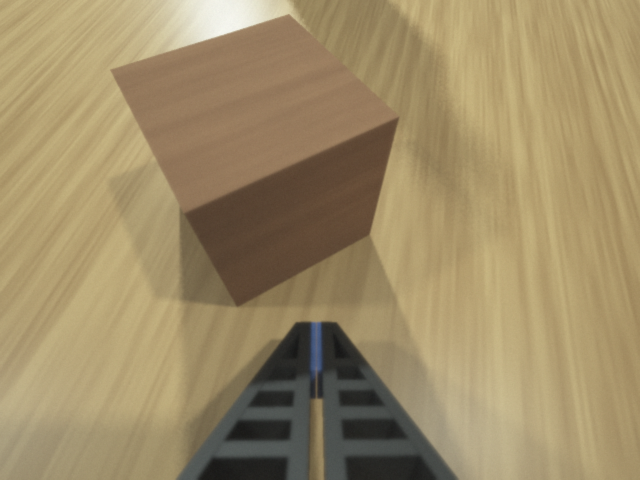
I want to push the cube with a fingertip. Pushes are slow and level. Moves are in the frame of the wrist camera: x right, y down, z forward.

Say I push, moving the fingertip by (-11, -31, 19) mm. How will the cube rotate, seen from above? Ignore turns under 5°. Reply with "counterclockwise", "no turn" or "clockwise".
no turn

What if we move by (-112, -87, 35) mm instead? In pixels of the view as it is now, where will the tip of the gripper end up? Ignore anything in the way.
(21, 78)

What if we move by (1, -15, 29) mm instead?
(321, 270)

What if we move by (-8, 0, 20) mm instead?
(292, 318)

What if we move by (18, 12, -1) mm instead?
(380, 380)

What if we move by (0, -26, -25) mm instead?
(316, 241)
